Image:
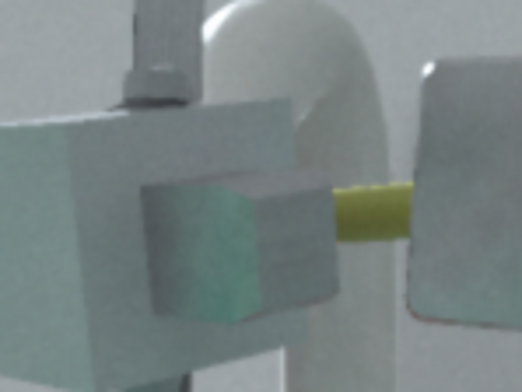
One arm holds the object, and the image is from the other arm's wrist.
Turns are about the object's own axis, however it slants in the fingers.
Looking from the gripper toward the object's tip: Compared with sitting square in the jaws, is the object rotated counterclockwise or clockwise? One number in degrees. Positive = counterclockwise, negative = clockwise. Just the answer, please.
-9
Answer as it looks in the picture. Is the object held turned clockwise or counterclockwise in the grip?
counterclockwise
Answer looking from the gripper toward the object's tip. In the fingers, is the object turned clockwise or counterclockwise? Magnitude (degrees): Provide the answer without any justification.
clockwise, 9°
